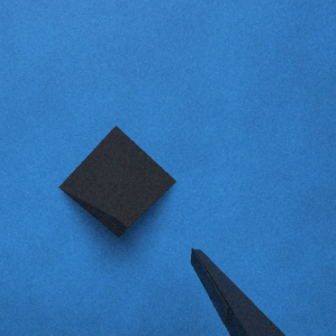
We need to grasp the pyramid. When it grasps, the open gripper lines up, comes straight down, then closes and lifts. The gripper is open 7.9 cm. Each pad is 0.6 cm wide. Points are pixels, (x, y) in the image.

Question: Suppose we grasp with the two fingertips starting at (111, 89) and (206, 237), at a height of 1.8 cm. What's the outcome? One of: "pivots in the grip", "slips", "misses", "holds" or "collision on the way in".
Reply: misses
